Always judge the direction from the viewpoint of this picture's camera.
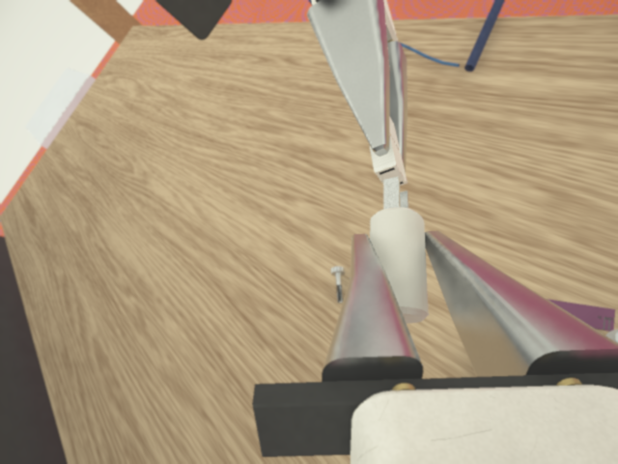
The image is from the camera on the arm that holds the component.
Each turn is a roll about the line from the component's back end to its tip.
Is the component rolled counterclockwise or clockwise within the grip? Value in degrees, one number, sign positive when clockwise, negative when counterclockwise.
-29

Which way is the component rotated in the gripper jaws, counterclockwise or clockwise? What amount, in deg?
counterclockwise, 29 degrees
